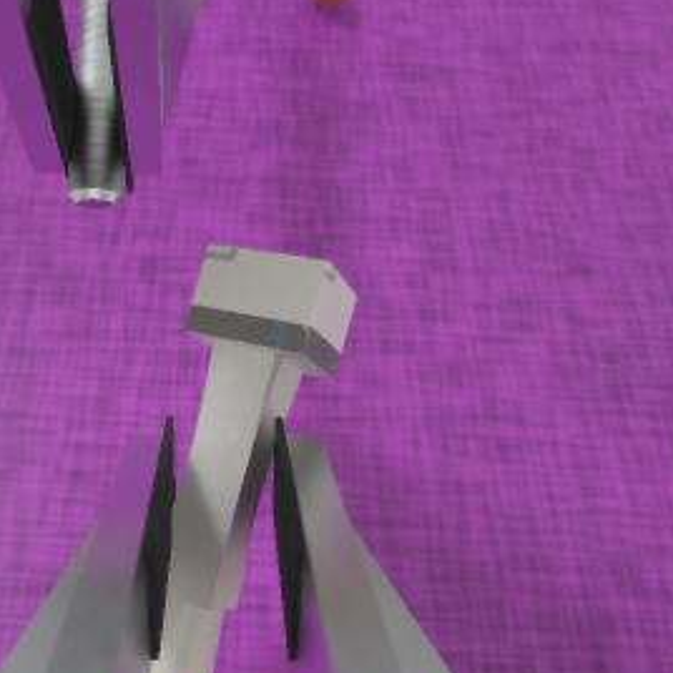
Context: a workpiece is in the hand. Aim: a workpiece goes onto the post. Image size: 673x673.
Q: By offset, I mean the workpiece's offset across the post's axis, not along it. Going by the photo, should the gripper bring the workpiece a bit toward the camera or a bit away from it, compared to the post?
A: A bit toward the camera, 6.8 mm.
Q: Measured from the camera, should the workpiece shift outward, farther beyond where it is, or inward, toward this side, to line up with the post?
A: Inward
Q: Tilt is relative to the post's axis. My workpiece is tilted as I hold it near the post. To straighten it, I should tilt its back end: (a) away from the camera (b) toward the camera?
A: b
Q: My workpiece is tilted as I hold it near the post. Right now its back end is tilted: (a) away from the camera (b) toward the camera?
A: a
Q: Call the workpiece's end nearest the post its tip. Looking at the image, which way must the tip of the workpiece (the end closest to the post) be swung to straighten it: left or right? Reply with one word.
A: left
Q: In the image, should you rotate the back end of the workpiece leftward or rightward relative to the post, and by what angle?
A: Rightward, 16°
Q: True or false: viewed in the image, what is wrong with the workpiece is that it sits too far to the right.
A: True
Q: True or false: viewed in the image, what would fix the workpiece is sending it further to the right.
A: False
